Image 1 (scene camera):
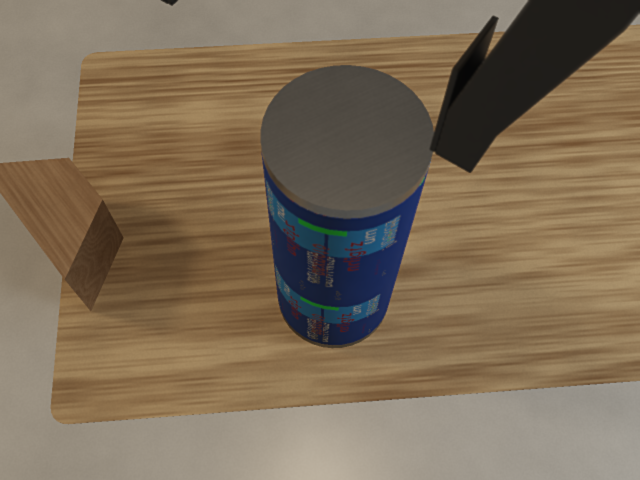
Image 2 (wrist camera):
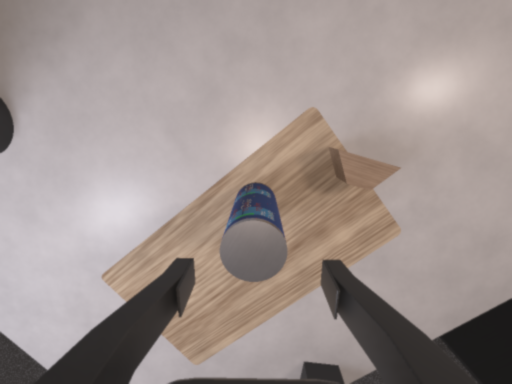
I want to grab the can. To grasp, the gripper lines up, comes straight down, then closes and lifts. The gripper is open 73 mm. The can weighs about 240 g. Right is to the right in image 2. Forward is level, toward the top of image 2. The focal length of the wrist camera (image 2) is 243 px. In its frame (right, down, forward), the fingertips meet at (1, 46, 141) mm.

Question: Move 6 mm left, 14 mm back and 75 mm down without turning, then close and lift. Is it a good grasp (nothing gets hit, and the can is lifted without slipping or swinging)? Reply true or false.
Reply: true

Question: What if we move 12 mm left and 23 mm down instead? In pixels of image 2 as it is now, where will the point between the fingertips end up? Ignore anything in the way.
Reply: (240, 251)

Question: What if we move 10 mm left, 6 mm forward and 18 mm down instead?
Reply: (242, 247)
